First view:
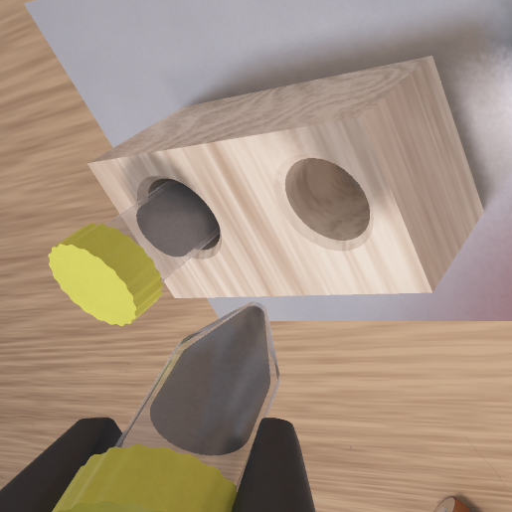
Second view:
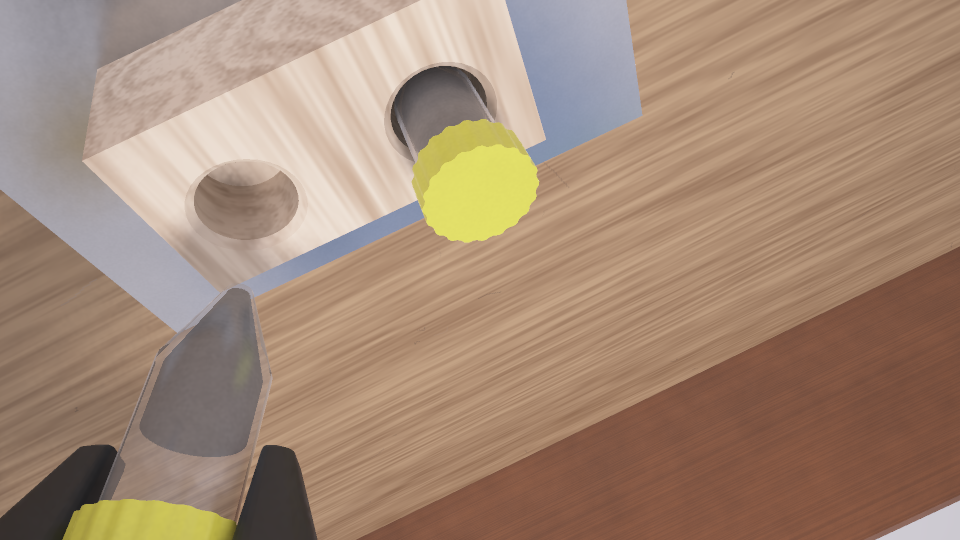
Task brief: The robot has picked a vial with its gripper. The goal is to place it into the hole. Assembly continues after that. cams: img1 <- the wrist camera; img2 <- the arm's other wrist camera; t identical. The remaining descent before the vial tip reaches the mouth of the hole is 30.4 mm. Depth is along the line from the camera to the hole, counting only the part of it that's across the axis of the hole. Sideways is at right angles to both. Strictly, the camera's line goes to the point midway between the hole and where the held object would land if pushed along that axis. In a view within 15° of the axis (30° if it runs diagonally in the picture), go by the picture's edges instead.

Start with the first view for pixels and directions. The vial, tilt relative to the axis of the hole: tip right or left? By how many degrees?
Left, 11 degrees

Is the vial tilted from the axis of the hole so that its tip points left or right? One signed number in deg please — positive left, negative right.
11

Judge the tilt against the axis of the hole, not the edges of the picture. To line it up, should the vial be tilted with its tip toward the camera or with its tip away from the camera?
Tilt it 16° with its tip toward the camera.

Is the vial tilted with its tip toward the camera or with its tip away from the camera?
It's tilted 16° with its tip away from the camera.

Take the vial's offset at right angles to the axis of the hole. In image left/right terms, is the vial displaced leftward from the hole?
No

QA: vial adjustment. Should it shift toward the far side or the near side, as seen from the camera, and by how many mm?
Near side, 2.7 mm

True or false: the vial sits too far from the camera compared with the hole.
True
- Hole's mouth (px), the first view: [322, 204]
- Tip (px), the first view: [255, 311]
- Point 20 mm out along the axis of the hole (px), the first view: [271, 255]
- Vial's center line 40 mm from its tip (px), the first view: [170, 485]
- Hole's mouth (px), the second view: [248, 207]
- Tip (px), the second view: [240, 291]
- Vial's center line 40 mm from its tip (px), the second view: [169, 512]
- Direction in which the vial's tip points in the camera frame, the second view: [0.01, -0.77, 0.64]
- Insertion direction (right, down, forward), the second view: [-0.31, -0.69, 0.66]
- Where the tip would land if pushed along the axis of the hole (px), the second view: [231, 189]
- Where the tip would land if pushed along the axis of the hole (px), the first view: [334, 226]
